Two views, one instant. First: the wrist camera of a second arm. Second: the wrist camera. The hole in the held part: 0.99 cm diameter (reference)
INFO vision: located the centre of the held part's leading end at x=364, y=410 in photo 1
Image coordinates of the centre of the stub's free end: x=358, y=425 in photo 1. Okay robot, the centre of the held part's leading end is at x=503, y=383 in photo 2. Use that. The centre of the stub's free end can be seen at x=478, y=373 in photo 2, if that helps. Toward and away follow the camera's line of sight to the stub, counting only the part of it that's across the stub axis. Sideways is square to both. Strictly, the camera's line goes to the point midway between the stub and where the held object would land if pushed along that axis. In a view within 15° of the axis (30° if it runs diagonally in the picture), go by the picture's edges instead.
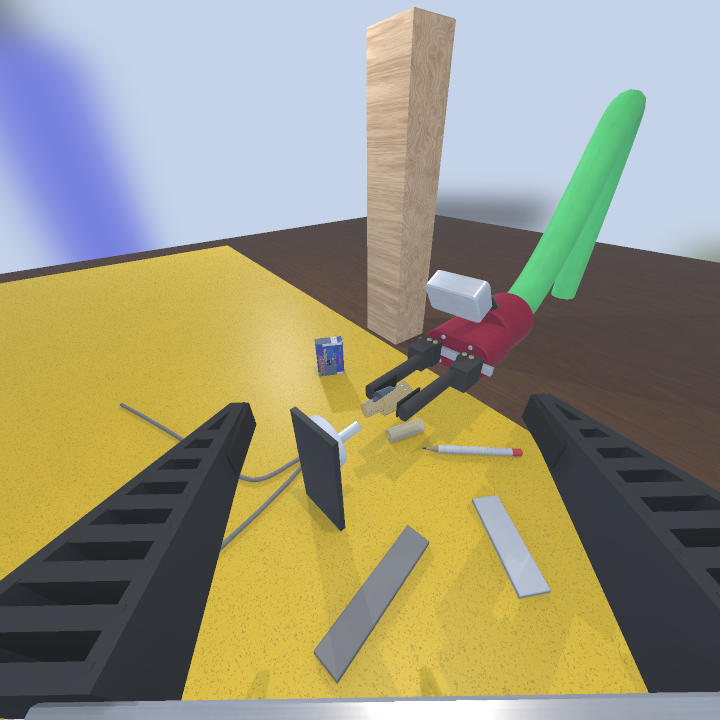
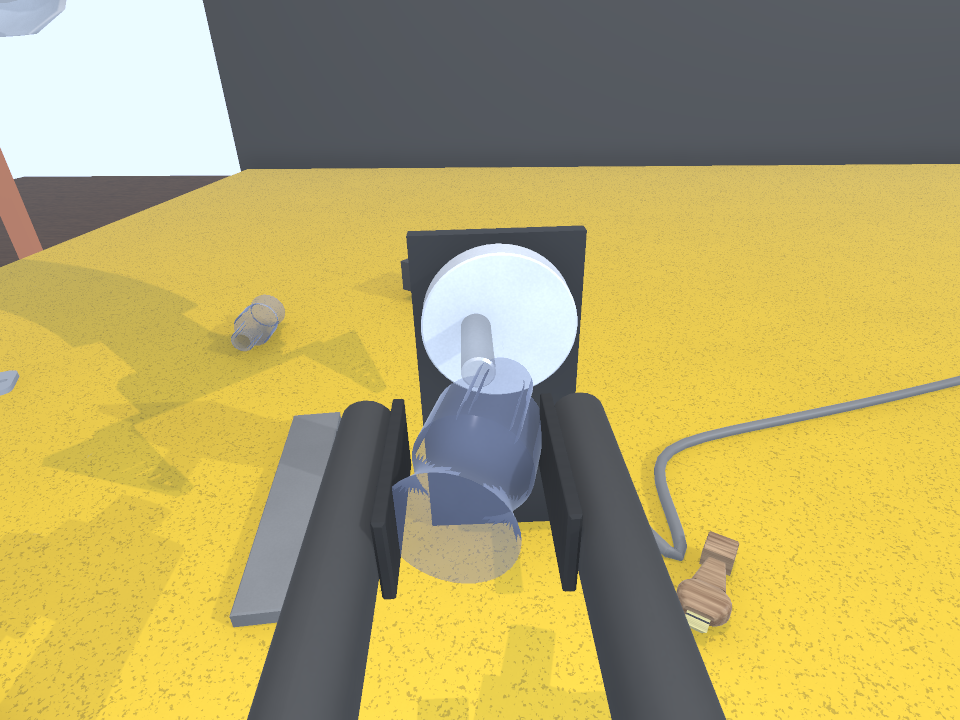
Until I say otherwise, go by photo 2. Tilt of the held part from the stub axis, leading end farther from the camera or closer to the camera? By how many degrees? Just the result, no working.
Farther, 2°
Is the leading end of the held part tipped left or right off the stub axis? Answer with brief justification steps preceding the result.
Leading end at x=503, y=383
30 mm back along its center line: x=474, y=462
If it were straight, that would be at x=514, y=466
The difference has a component of 39.7 px left
At about 5.32 px/mm, that's 39.7 / 5.32 = 7.5 mm
Its tail end leans asin(7.5 / 30) = 14° that way, so its leading end points right
Final answer: Right
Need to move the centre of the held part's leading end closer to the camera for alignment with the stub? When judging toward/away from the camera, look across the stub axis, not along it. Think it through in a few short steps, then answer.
Photo 2: leading end at x=503, y=383, stub at x=478, y=373
Photo 1: leading end at x=364, y=410, stub at x=358, y=425
Let g be the gap along the axis, d the offset away from photo 2's camera, and s the offset to the right in photo 2
s ≈ 5.9 mm
In photo 2 it looks 2.6 mm out along the axis: 0.51 g + 0.86 d - 0.04 s = 2.6
In photo 1 it looks 12.1 mm out along the axis: 0.88 g - 0.4 d - 0.25 s = 12.1
Solving: g = 13.3 mm, d = -4.6 mm
Final answer: No
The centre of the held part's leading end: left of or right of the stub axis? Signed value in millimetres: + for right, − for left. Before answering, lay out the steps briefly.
Leading end at x=503, y=383, stub at x=478, y=373
Gap along the axis ≈ 13.3 mm
Pushed straight on, it lands at x=500, y=356
Its miss has a component of 23.0 px right
Scale that way ≈ 3.88 px/mm
Offset = 23.0 / 3.88 = 5.9 mm
Final answer: +5.9
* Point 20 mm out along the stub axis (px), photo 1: x=373, y=414
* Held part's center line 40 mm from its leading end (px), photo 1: x=400, y=395
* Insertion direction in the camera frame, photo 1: [-0.71, 0.40, -0.57]
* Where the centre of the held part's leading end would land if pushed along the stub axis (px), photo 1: x=353, y=418
